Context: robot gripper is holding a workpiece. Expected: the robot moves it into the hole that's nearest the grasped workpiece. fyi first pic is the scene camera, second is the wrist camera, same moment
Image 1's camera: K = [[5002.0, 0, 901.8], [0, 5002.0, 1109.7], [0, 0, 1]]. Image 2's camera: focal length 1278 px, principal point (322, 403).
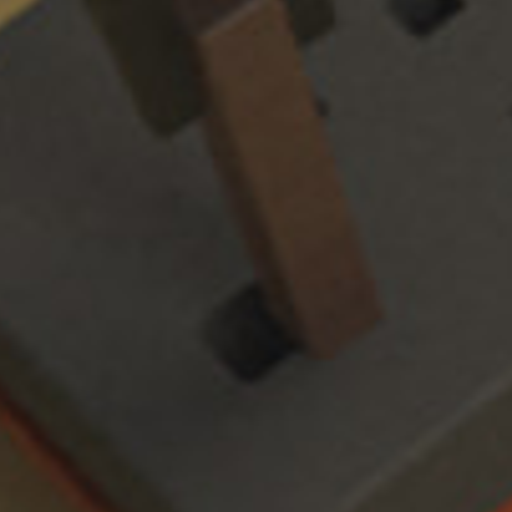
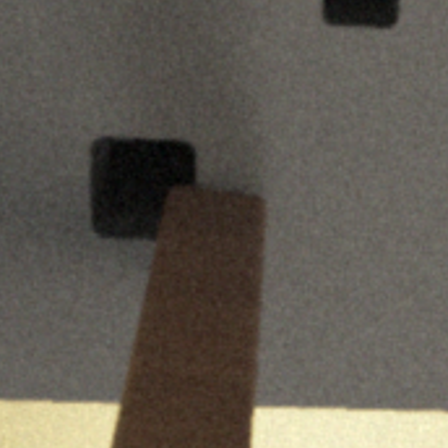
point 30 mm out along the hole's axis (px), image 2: (122, 284)
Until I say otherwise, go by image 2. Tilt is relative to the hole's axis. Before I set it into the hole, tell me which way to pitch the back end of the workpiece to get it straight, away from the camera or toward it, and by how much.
Toward the camera by 5.3°
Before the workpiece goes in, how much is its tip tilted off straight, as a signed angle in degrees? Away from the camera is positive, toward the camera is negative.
-5.3°
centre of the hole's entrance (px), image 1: (255, 330)
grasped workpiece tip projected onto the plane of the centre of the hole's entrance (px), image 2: (214, 232)
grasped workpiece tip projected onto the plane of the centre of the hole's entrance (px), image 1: (328, 315)
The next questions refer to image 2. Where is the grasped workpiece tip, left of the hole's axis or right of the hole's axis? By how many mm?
right, 9.2 mm
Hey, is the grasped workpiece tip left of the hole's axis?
no
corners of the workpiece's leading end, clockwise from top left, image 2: (171, 186), (265, 198), (254, 281), (164, 270)
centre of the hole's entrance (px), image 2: (143, 190)
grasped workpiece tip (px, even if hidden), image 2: (214, 234)
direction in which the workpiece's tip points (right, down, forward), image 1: [0.05, 0.30, 0.95]
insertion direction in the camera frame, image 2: [-0.06, -0.46, 0.89]
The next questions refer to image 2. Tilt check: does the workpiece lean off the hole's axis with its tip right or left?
right
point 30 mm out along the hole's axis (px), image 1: (208, 206)
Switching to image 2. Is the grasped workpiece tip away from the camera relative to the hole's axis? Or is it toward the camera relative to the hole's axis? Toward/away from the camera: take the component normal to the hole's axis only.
away
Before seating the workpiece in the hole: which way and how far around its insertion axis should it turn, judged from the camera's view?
counterclockwise 4.4°
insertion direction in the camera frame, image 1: [0.08, 0.39, 0.92]
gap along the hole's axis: 0.8 mm
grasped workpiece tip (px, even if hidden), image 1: (327, 311)
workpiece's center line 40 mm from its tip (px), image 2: (188, 412)
